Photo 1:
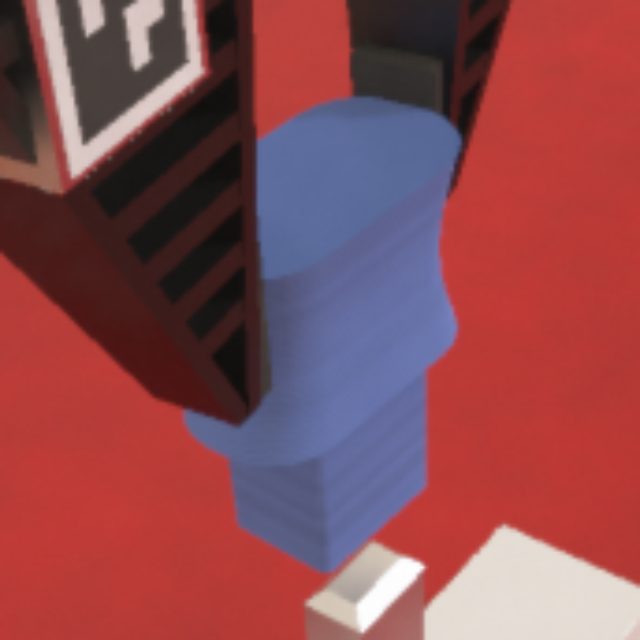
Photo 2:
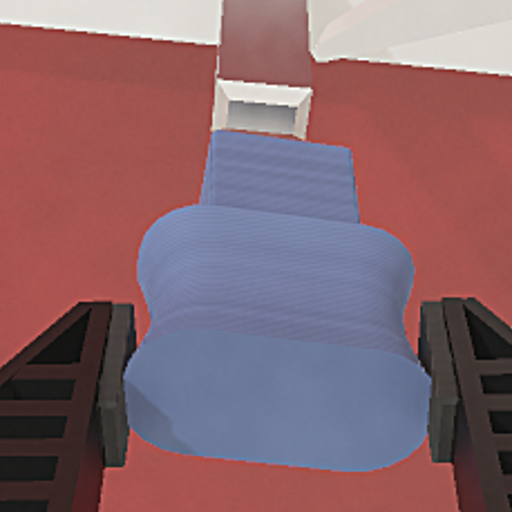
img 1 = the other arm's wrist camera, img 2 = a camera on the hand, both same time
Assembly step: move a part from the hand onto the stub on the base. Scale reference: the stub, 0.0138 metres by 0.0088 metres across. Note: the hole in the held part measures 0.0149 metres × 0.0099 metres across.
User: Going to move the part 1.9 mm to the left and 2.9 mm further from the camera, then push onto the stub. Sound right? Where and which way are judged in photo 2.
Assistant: No. That move goes the wrong way. Twist the part 3 deg anticlockwise, as seen from its rear end. Shift the part 1.9 mm to the left and 2.9 mm nearer to the camera. Then push it straight on.

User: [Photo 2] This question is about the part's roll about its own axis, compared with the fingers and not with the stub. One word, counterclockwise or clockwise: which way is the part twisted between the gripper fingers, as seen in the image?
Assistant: clockwise

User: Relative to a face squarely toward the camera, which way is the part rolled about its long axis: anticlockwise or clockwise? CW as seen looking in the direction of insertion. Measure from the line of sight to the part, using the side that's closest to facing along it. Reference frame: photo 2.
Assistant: Clockwise
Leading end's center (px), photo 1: (333, 504)
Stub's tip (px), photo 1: (364, 573)
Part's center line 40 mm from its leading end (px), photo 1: (311, 203)
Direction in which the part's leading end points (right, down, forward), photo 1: [0.05, 0.65, 0.76]
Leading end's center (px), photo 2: (274, 180)
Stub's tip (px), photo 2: (261, 117)
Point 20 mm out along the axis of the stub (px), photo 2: (260, 196)
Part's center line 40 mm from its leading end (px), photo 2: (279, 388)
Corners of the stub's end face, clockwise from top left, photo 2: (229, 99), (297, 106), (293, 134), (225, 128)
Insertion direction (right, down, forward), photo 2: [-0.02, -0.52, 0.86]
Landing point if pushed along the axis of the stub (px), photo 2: (274, 134)
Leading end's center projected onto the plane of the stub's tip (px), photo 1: (336, 574)
